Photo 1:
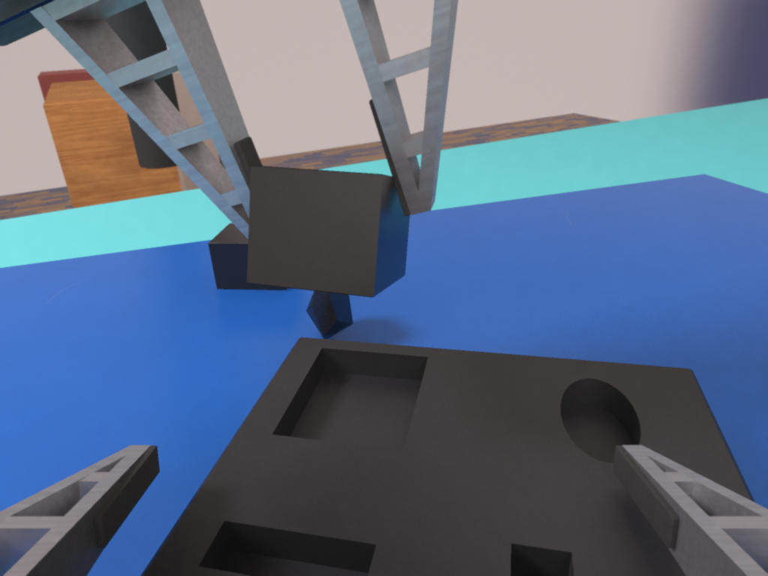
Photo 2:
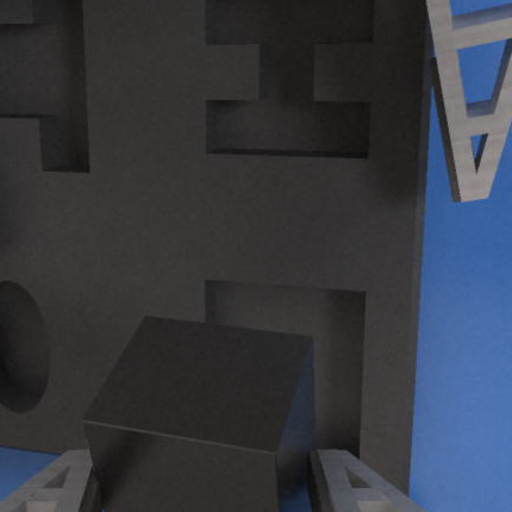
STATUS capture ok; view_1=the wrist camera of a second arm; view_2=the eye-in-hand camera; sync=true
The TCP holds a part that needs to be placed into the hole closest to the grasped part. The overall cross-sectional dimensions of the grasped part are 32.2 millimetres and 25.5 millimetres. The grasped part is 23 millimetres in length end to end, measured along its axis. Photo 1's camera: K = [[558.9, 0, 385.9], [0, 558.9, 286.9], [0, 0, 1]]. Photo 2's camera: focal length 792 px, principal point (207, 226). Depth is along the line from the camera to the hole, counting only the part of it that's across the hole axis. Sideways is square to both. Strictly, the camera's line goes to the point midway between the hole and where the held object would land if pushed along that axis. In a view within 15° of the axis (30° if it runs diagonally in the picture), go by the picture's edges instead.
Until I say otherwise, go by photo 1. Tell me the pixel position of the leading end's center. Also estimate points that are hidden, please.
(334, 279)
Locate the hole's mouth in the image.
(357, 392)
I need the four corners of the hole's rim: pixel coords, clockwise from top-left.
(322, 348), (428, 356), (403, 450), (271, 434)
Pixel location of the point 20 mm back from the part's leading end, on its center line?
(339, 186)
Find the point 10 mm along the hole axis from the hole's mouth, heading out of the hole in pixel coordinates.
(354, 360)
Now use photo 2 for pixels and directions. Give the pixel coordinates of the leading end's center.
(234, 407)
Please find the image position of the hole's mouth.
(281, 376)
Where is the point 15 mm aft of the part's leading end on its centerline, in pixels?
(205, 481)
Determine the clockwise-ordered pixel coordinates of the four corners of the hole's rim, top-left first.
(204, 279), (366, 291), (358, 474), (206, 453)
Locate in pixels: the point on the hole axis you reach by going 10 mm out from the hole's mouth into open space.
(272, 397)
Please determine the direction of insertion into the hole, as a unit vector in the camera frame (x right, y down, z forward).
[0.27, -0.22, 0.94]
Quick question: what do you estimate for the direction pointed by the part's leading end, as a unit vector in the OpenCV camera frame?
[0.30, -0.51, 0.81]
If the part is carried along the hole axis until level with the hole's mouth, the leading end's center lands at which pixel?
(280, 322)
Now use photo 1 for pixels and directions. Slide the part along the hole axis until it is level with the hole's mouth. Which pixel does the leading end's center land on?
(347, 420)
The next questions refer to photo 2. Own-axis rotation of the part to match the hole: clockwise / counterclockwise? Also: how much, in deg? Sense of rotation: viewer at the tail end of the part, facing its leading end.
0°
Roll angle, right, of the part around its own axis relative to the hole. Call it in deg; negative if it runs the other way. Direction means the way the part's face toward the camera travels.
0
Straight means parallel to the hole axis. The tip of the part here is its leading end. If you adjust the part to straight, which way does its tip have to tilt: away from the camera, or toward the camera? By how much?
Away from the camera, 17 degrees
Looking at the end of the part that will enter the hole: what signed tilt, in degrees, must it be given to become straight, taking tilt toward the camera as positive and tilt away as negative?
-17°
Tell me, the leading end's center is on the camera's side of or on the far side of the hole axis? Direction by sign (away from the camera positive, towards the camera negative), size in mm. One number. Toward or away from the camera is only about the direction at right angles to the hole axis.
-11
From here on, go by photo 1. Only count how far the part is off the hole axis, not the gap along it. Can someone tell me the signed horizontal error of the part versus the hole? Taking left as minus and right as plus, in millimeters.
-3 mm
